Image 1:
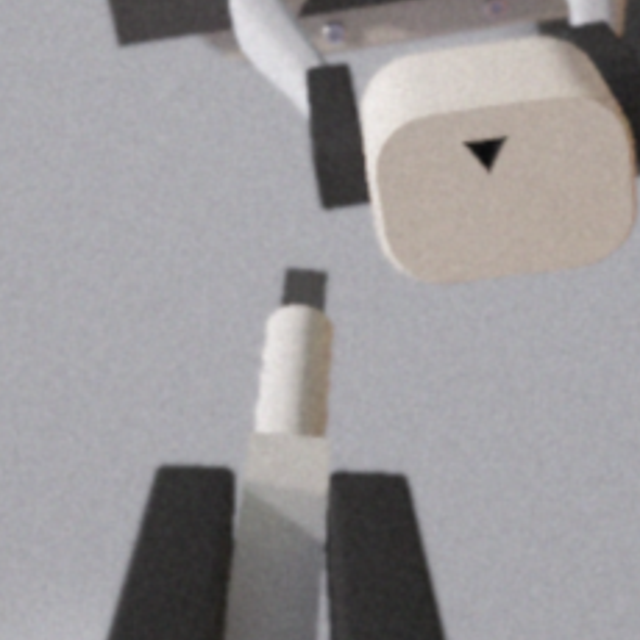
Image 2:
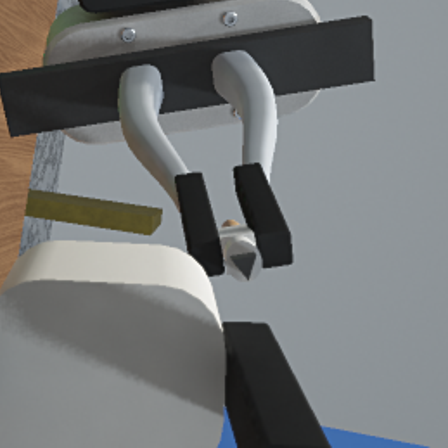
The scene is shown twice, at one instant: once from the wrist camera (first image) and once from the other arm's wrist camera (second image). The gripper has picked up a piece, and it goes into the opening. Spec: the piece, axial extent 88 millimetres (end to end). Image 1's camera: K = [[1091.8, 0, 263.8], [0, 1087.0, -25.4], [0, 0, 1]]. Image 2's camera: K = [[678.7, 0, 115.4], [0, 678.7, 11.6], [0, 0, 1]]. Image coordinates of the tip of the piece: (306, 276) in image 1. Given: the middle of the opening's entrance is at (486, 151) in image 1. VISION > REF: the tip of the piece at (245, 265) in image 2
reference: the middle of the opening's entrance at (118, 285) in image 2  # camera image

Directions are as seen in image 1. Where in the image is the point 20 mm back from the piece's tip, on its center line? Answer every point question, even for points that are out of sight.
(289, 451)
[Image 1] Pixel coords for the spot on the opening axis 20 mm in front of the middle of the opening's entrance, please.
(516, 246)
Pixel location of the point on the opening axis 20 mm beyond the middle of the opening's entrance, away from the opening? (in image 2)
(122, 241)
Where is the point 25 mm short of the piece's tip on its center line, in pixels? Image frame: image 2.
(239, 251)
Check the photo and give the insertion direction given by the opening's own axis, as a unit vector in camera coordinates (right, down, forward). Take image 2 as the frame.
[-0.04, -0.02, -1.00]
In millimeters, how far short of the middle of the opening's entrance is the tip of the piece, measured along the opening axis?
17.3 mm
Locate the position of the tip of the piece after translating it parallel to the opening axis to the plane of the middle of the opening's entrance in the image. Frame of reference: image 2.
(263, 307)
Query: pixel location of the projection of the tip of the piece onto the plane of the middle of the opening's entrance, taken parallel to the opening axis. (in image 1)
(308, 191)
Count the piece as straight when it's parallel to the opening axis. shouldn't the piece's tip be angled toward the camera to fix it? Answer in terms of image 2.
no
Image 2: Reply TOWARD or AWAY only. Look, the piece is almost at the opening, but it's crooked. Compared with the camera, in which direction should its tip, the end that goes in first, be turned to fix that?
AWAY
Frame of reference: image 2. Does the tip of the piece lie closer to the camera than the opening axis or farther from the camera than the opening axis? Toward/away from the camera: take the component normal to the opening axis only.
farther
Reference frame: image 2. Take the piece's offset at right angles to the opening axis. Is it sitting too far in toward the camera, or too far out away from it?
Too far out away from it
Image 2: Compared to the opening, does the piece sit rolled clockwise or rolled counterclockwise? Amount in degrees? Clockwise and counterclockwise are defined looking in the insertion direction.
13 deg clockwise
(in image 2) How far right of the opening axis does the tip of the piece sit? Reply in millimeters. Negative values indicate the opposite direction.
20.3
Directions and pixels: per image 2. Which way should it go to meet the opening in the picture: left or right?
Left
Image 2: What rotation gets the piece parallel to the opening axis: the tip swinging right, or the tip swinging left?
right
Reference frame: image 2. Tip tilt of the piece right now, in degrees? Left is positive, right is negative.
+3°
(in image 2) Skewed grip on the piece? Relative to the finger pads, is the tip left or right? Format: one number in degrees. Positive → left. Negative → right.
4
